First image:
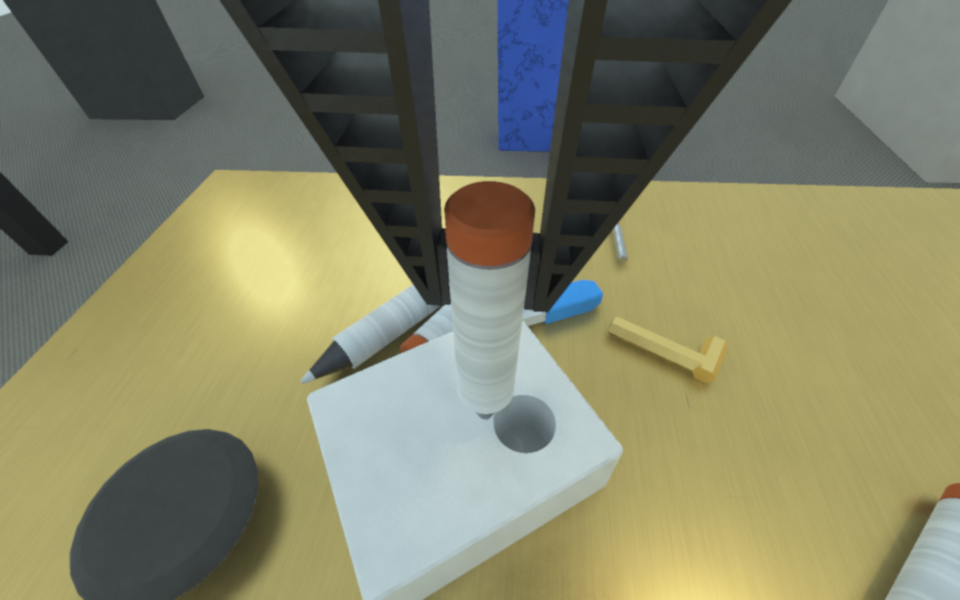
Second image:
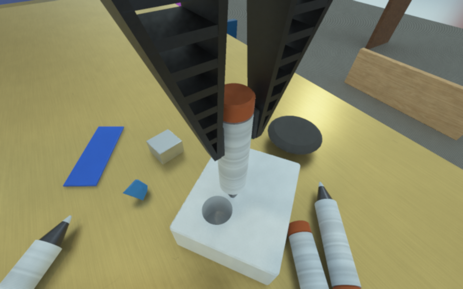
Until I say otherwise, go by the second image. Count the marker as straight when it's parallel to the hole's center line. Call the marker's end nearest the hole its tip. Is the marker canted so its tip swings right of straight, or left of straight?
Right

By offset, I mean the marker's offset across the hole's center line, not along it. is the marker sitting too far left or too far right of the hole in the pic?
too far right

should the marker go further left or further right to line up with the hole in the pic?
further left

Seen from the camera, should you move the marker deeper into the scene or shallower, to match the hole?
Shallower
